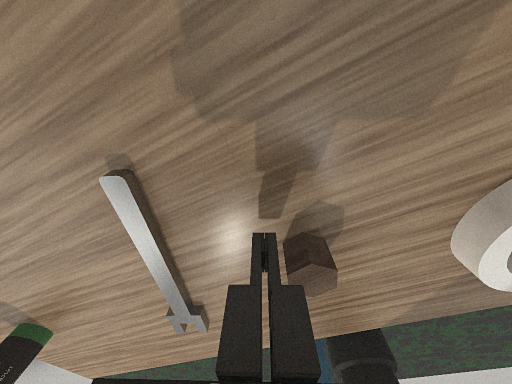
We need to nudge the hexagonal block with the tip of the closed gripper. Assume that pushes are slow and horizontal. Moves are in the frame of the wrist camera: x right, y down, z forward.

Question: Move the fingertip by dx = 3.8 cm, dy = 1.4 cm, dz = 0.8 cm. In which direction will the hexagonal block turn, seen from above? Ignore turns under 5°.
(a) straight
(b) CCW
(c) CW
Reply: c

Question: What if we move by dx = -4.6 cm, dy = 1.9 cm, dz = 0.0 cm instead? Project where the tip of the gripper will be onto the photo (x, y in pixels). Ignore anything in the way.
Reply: (202, 268)

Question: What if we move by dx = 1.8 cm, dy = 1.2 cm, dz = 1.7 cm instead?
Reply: (285, 251)

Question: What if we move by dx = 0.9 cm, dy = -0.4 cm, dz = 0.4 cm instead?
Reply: (275, 236)
